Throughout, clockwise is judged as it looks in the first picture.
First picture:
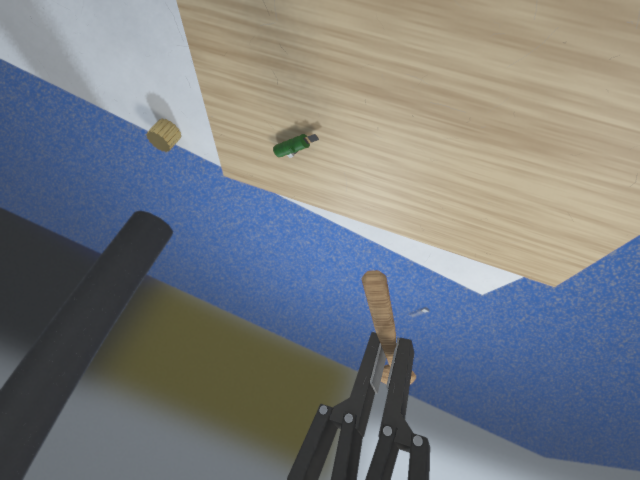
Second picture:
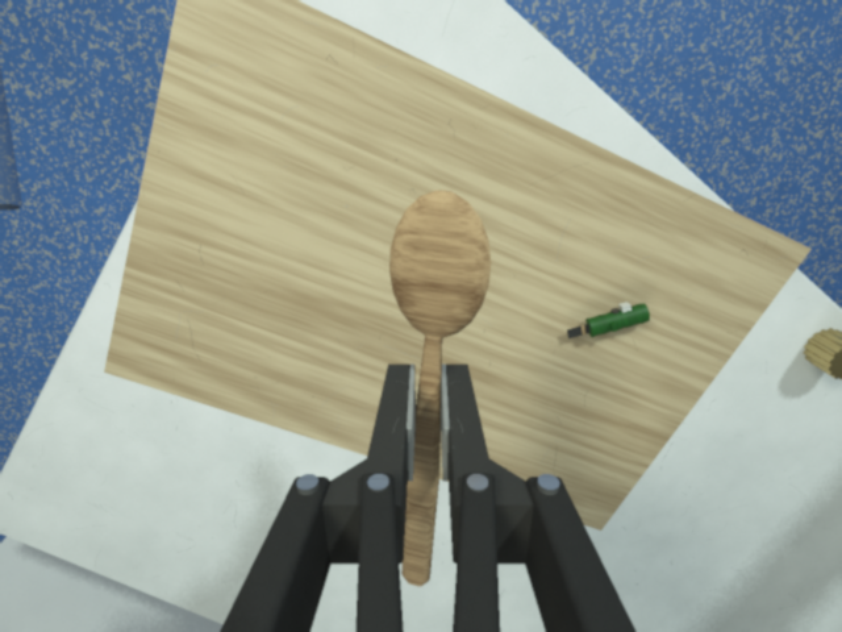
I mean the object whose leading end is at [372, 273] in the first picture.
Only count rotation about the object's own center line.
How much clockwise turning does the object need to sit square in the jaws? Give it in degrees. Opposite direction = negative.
+14.2
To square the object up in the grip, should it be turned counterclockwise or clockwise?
Clockwise
